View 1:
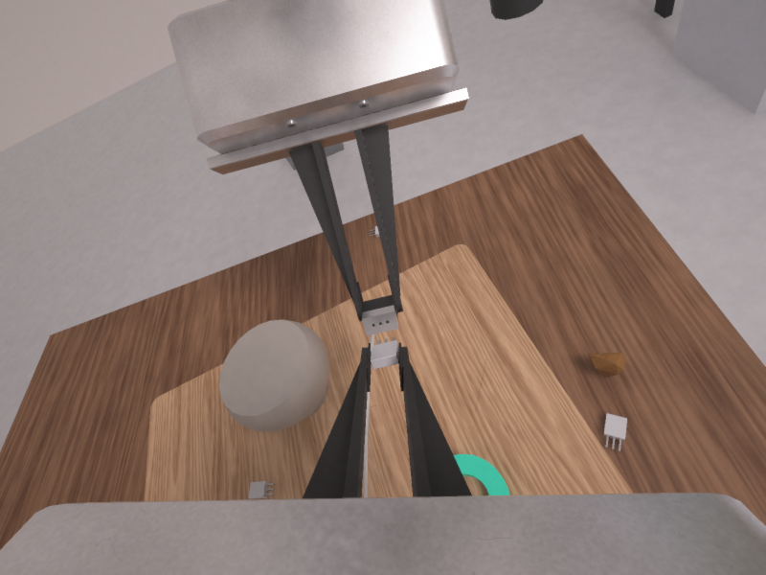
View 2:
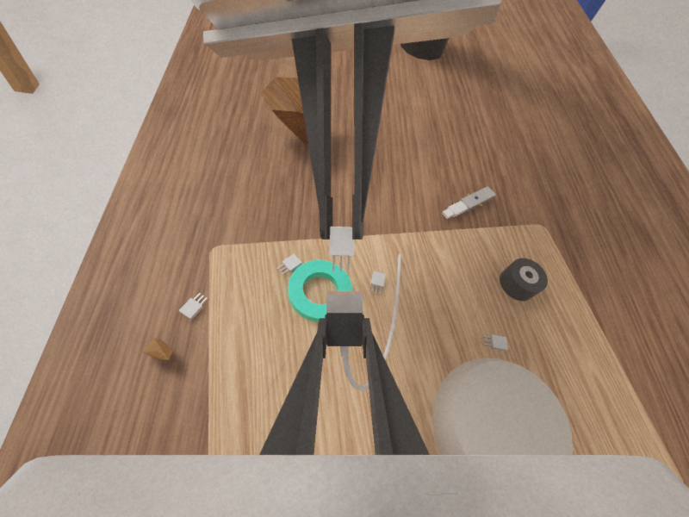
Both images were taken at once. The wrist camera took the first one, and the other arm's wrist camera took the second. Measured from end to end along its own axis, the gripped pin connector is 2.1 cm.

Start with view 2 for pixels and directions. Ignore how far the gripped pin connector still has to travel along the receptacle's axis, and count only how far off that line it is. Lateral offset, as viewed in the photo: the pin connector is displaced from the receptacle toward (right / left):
Left
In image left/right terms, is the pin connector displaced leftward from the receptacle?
Yes
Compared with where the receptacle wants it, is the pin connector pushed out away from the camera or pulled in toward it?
Pushed out
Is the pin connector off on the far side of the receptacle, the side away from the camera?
Yes
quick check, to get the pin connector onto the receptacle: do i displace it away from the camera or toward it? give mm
toward the camera, 4.2 mm
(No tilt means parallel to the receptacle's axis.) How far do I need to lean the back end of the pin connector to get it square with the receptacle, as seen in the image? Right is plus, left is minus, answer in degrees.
-2°
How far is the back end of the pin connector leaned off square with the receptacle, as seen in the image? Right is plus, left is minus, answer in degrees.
2°
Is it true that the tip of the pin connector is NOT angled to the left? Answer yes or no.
no
